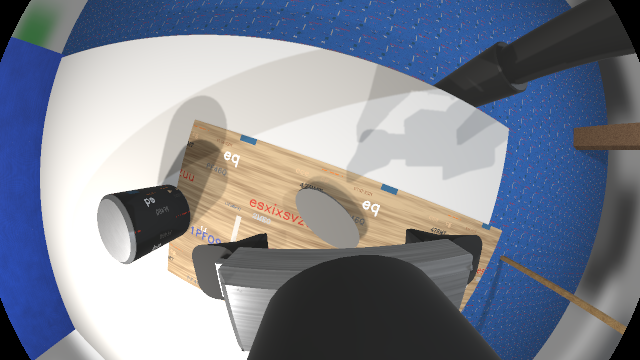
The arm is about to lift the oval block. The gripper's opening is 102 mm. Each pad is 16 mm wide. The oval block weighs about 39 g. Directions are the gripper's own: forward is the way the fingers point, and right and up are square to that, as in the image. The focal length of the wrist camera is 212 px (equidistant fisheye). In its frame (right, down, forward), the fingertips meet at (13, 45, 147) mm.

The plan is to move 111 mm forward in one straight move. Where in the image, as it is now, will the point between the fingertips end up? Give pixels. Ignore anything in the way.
(331, 209)

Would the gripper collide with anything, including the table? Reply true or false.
true

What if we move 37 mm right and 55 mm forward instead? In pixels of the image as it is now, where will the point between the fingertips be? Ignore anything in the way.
(371, 220)

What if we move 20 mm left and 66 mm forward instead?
(313, 219)
